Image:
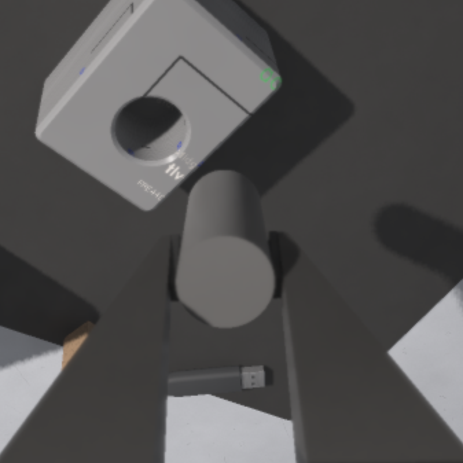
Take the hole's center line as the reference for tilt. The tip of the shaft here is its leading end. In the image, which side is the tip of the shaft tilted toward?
Right

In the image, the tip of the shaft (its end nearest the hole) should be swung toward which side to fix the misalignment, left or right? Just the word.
left

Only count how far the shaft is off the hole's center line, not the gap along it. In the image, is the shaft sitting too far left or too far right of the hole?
Right

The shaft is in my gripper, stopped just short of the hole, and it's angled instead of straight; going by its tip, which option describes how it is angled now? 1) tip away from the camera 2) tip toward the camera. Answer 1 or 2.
1

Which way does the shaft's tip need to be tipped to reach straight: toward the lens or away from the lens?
Toward the lens, by 21°.

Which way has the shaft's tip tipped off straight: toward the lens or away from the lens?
Away from the lens, by 21°.
